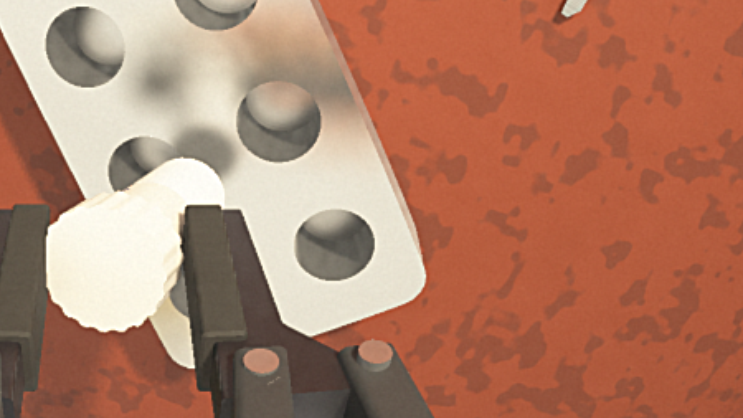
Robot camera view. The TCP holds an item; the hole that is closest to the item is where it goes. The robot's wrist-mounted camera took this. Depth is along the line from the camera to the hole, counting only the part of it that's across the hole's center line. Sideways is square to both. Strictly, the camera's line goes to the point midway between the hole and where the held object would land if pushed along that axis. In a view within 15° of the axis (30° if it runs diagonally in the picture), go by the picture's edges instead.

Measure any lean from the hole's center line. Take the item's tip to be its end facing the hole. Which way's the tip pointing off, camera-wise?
Away from the camera.
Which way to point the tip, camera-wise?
Toward the camera.
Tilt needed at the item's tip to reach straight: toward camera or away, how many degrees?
Toward, 5°
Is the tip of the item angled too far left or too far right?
Too far right
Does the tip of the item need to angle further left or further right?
Further left
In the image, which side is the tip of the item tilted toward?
Right
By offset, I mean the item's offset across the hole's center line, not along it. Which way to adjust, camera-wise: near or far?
Far.
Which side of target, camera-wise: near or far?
Near.
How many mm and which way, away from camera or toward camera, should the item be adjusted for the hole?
5.1 mm away from the camera.
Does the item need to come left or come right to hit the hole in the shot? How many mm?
Left, 9.8 mm
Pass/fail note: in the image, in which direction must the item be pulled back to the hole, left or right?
Left
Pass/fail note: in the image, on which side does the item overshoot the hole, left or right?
Right
